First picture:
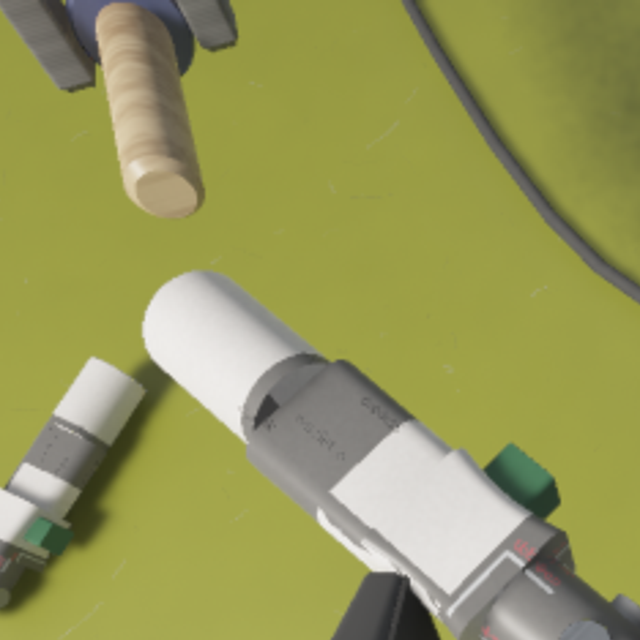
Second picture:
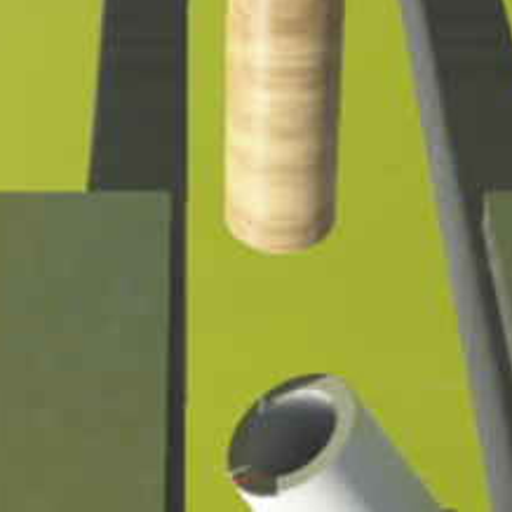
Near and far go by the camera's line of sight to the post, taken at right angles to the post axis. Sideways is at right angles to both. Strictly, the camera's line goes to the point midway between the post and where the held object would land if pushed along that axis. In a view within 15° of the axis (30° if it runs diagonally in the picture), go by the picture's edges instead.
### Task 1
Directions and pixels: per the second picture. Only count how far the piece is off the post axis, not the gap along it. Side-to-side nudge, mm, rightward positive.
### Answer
-1.6 mm
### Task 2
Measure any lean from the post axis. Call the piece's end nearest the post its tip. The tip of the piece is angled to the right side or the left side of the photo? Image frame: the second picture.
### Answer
It is angled to the left side.
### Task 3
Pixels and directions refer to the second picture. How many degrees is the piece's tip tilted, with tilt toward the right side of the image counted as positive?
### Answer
-30.4°
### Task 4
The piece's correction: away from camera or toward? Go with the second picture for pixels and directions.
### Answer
Away from the camera.
